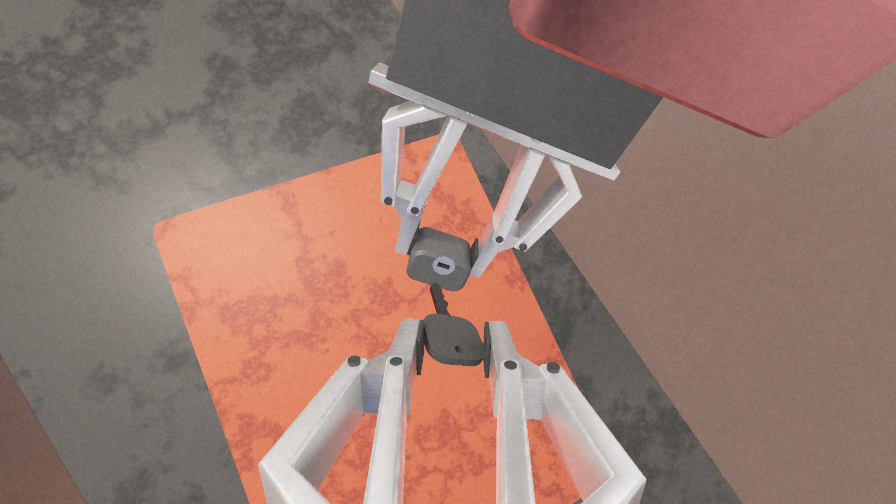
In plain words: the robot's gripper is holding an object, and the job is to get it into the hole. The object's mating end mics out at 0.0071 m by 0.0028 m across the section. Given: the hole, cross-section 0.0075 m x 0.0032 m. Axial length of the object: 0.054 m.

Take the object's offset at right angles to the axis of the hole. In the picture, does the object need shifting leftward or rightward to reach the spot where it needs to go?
It needs shifting rightward.
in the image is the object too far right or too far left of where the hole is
too far left
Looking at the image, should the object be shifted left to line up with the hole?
No
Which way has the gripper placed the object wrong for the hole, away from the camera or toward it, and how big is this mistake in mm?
Away from the camera, 1.2 mm.
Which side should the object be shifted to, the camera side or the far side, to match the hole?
The camera side, 1.2 mm.
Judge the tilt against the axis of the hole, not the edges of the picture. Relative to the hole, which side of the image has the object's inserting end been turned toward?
Left
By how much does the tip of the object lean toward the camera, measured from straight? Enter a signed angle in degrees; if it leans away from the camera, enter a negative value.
-2.7°
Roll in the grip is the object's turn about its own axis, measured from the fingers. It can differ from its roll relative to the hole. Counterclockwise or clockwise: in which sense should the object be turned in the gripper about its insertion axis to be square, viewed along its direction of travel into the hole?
Counterclockwise
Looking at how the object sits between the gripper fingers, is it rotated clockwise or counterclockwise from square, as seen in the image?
Clockwise
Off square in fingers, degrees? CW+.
+20.9°
